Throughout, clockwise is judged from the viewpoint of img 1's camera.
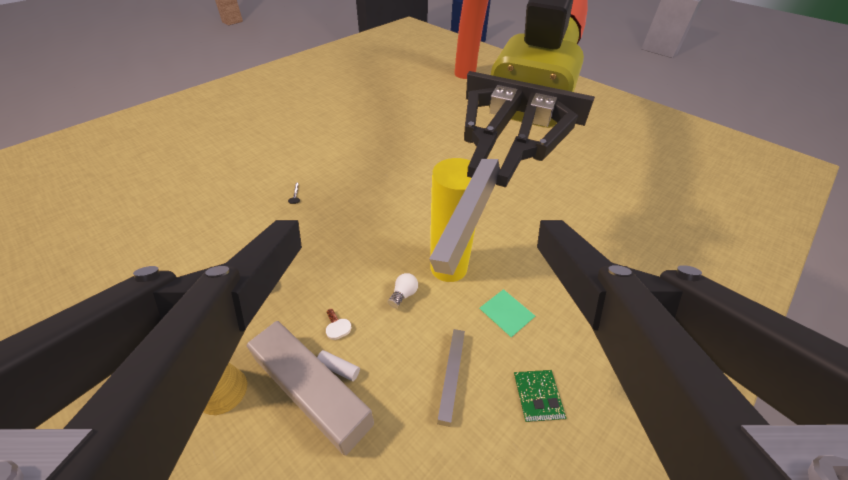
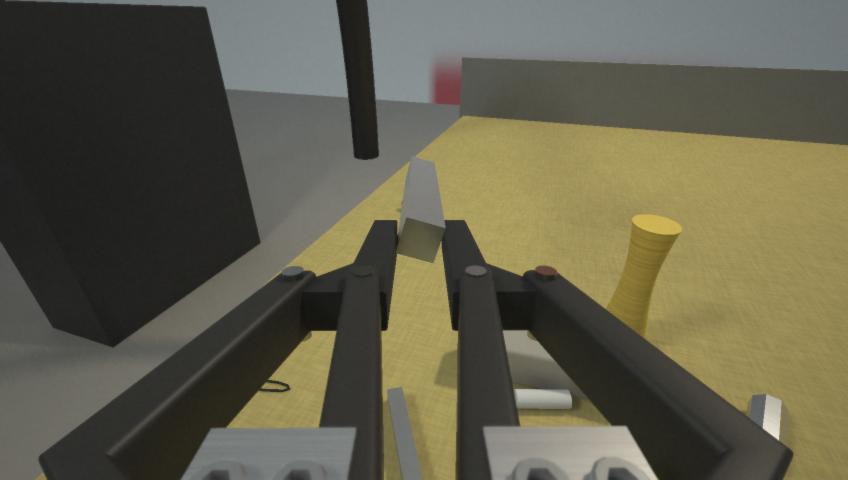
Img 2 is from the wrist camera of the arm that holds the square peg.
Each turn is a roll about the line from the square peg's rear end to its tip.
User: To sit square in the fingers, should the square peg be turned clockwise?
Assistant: yes
